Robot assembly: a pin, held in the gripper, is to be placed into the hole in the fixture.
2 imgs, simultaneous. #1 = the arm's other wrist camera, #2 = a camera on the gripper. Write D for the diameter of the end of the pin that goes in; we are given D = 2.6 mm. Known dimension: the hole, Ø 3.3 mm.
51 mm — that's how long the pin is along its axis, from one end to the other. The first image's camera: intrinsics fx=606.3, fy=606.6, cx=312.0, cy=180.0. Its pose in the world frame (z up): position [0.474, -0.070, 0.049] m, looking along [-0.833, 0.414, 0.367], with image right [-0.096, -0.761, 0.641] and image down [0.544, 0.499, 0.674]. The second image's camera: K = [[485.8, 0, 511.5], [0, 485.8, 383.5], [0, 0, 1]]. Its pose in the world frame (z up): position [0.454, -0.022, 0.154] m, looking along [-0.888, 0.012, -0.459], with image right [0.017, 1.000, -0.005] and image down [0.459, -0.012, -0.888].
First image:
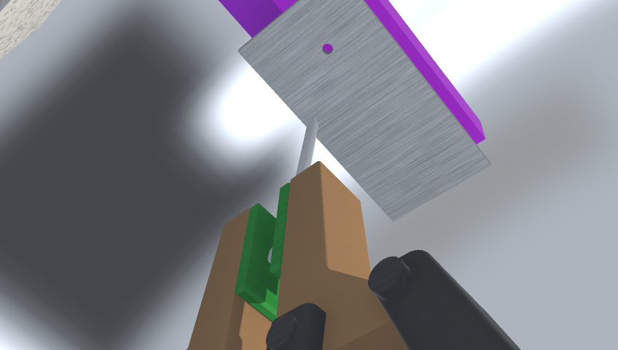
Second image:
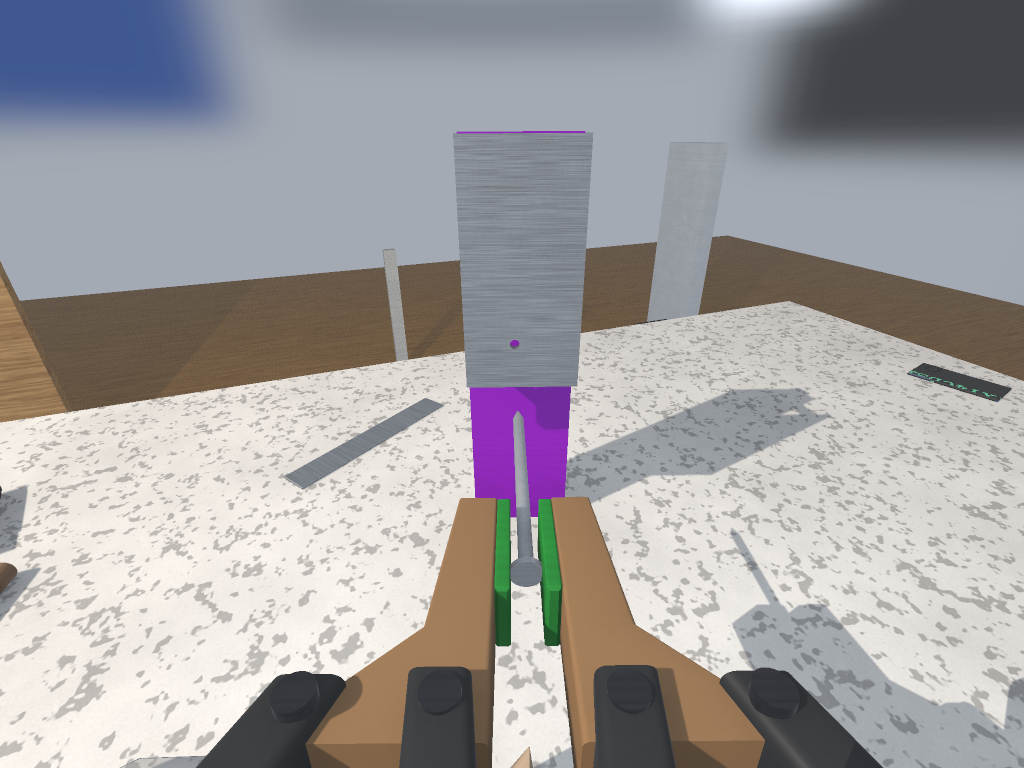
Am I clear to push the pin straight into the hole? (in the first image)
Yes. It's lined up and straight, so push it straight in.
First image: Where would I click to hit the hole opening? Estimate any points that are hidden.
(327, 49)
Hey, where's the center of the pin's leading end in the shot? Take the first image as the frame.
(314, 117)
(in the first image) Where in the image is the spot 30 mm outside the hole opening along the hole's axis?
(318, 92)
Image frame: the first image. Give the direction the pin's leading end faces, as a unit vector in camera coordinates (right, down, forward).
[0.10, -0.54, 0.83]
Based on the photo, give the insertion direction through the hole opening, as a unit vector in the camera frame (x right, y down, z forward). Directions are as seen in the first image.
[0.10, -0.54, 0.83]
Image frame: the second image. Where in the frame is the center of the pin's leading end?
(517, 411)
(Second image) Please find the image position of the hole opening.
(514, 344)
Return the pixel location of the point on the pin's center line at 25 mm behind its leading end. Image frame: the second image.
(521, 473)
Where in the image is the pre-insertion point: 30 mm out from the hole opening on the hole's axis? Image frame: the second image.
(517, 386)
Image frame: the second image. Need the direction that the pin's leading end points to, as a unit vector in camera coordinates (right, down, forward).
[-0.02, -0.46, 0.89]
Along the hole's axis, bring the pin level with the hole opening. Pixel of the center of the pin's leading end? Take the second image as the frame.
(514, 344)
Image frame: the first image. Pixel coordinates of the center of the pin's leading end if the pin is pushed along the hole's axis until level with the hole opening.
(328, 48)
